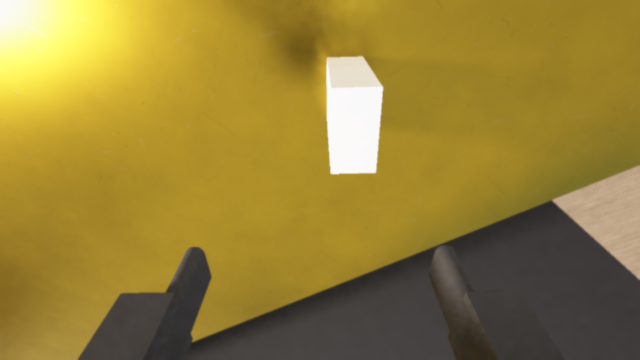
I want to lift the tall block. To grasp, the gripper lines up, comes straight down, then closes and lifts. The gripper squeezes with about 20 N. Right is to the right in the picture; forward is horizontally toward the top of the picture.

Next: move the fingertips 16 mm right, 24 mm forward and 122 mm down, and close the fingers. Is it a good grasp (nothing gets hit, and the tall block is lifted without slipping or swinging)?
Yes.
